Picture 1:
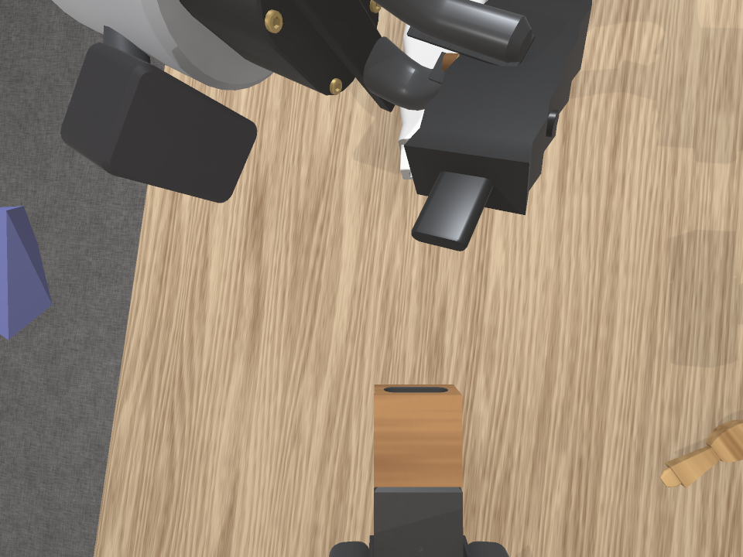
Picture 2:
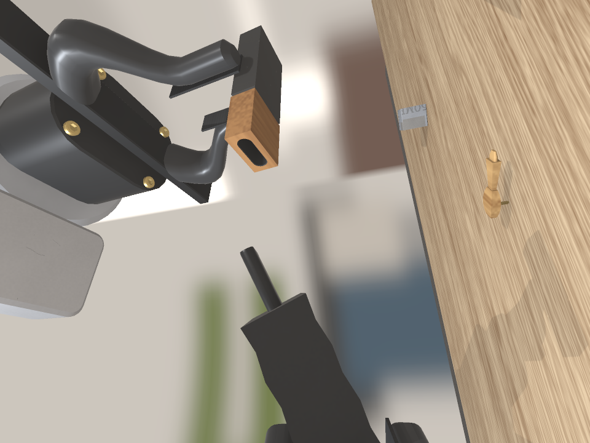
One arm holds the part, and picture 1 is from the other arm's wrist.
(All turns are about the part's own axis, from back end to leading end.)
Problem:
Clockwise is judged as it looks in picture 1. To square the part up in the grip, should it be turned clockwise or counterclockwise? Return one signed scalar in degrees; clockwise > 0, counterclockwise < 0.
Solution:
4
